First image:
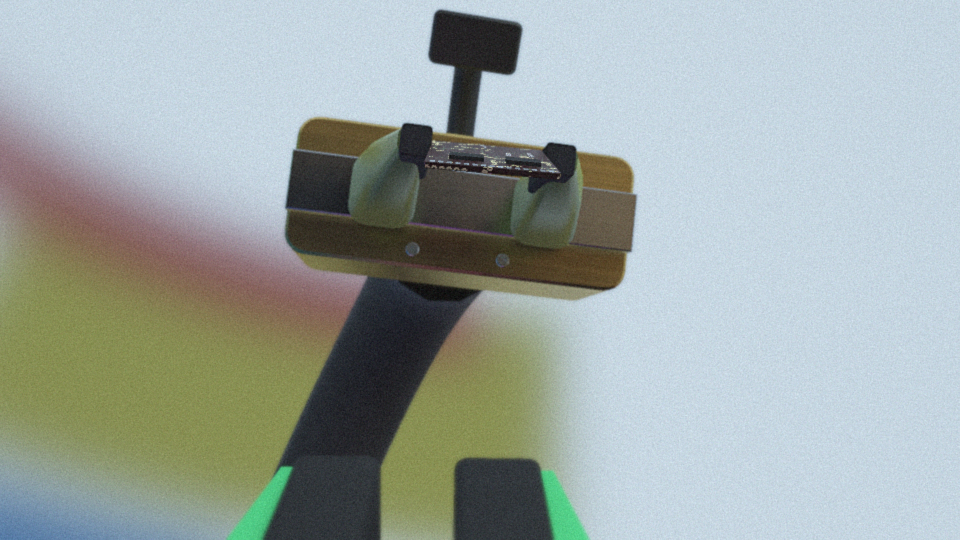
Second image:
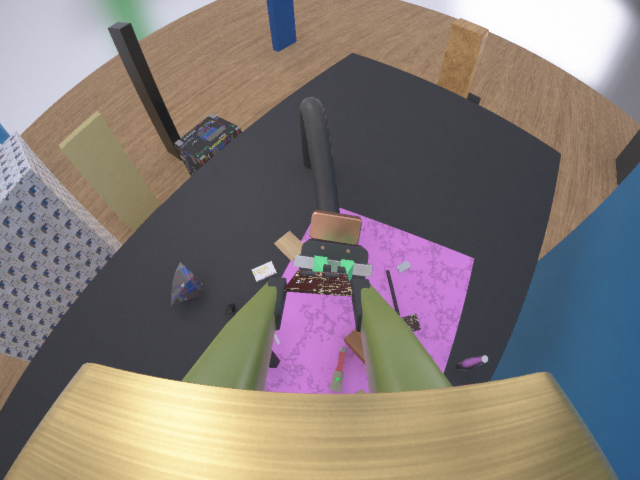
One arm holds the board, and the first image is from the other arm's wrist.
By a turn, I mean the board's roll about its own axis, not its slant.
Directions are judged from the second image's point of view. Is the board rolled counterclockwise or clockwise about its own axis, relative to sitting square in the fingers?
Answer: Clockwise
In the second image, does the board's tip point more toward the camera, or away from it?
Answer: Away
